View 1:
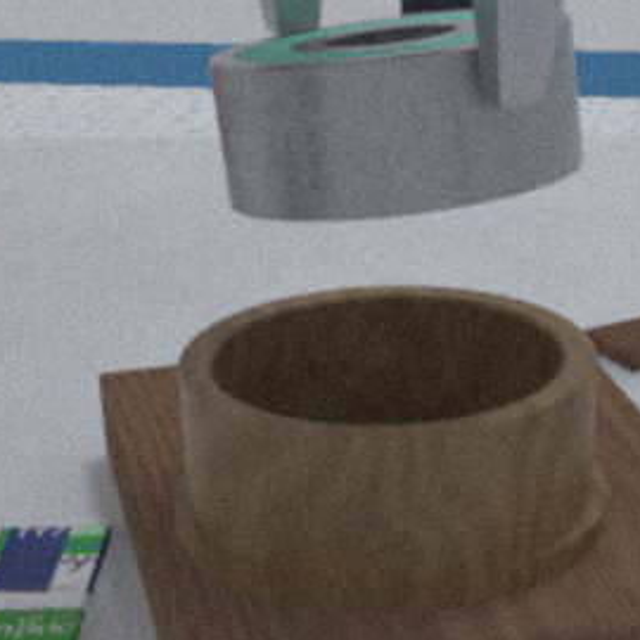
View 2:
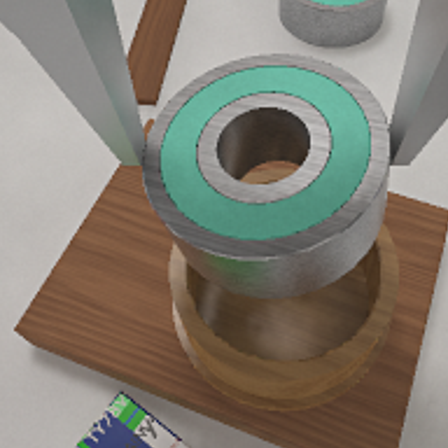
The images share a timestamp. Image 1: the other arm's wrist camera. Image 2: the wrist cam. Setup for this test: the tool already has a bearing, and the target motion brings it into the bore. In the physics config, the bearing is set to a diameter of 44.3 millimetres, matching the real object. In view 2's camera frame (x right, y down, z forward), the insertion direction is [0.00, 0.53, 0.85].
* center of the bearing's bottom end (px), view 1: (406, 180)
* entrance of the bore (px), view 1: (387, 354)
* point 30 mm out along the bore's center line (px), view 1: (379, 120)
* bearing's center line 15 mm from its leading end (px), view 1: (391, 57)
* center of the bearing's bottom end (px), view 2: (275, 195)
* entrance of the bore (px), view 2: (284, 262)
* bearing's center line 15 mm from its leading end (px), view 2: (265, 152)
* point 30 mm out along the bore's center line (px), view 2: (288, 193)
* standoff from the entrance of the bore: 21.1 mm
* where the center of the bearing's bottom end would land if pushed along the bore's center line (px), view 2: (274, 242)
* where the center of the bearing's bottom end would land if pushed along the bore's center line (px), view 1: (410, 340)

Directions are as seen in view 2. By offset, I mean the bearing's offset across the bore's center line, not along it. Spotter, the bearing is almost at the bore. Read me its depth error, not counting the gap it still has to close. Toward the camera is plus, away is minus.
-5.1 mm

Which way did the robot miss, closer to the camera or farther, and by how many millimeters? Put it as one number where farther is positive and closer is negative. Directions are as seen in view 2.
+5.1 mm

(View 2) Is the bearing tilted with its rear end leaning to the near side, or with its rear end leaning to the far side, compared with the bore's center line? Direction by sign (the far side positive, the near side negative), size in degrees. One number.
-1.6

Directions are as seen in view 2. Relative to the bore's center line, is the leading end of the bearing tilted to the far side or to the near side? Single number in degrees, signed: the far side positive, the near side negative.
1.6

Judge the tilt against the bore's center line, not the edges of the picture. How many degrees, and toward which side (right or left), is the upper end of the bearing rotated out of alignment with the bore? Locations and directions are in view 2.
7.9° to the left

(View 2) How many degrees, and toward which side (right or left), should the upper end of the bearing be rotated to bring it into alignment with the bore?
7.9° to the right

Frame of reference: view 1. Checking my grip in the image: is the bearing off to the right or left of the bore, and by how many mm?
Right, 3.1 mm

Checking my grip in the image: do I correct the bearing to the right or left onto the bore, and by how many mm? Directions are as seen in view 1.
Left, 3.1 mm
